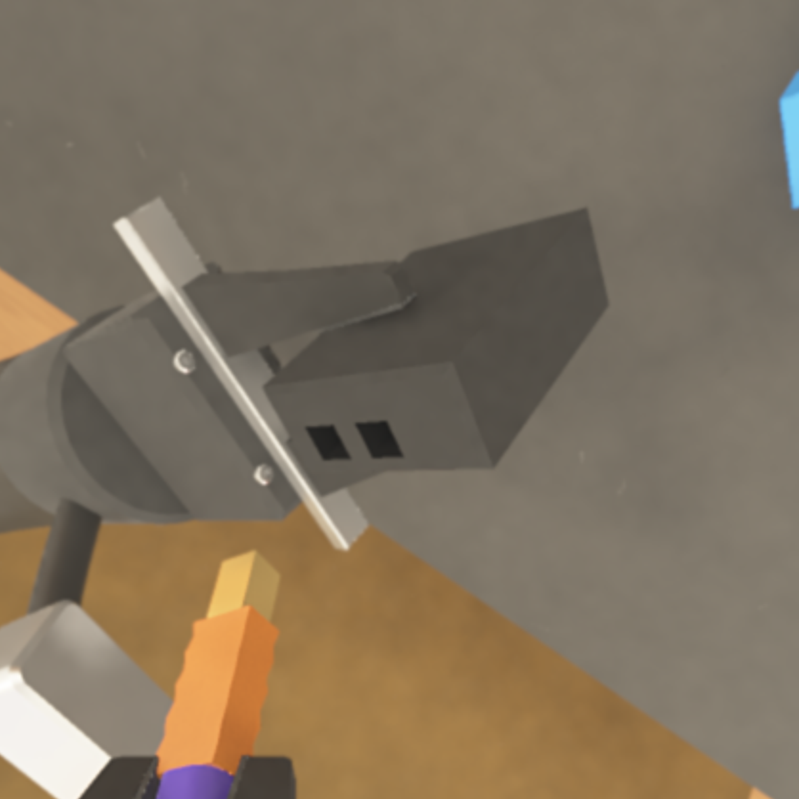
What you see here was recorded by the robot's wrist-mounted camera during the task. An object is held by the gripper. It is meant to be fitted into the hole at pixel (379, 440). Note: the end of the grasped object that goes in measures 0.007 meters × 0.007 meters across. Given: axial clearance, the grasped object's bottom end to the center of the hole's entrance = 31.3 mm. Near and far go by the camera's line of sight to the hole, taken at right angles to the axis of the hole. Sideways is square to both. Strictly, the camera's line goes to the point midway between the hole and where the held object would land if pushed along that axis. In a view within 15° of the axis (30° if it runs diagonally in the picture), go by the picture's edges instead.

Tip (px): [252, 567]
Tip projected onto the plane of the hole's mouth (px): [347, 460]
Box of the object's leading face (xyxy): [223, 549, 280, 584]
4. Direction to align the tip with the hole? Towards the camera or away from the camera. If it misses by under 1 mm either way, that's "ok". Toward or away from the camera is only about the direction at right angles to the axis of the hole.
Towards
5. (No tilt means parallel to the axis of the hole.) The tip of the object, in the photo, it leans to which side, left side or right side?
left
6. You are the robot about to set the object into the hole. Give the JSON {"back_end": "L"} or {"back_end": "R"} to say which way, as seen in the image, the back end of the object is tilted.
{"back_end": "R"}
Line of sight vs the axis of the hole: 50.3°
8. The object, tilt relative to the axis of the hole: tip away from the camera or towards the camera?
Away
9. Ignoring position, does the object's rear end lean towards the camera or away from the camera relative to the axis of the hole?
Towards
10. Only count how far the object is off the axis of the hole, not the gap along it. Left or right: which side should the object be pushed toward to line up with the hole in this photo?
right
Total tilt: 26.6°
